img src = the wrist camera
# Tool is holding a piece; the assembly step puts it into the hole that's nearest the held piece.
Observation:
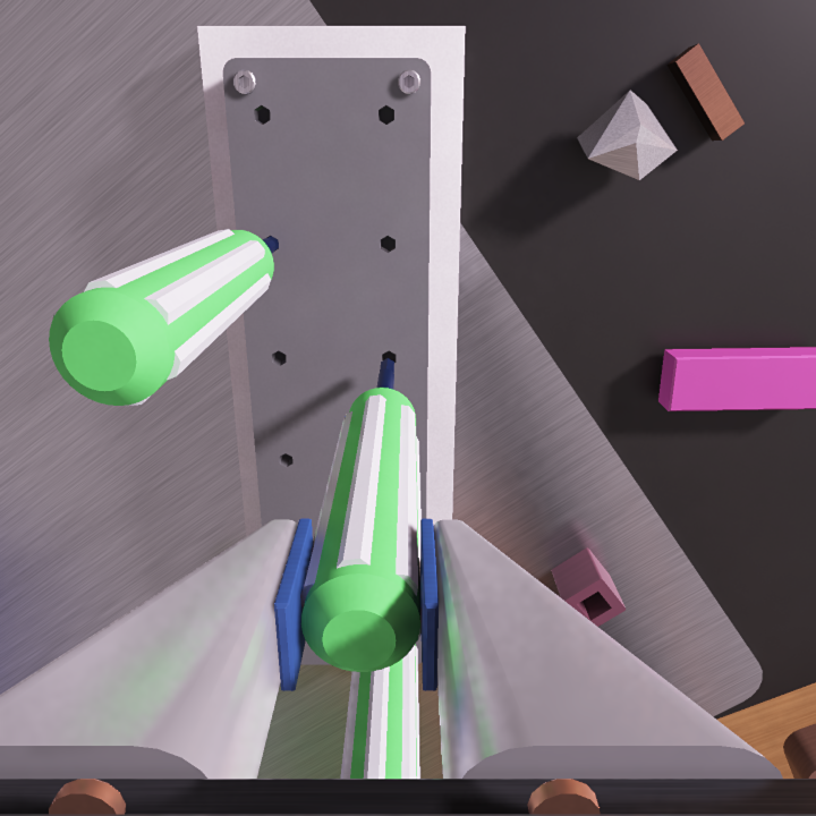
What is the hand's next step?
It's lined up and straight, so slide it straight in.
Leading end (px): [387, 365]
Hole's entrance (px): [388, 358]
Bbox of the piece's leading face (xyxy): [381, 358, 394, 372]
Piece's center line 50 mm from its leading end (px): [380, 435]
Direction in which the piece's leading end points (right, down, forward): [0.00, -0.35, 0.94]
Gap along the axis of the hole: 6.7 mm
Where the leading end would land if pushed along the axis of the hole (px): [388, 358]
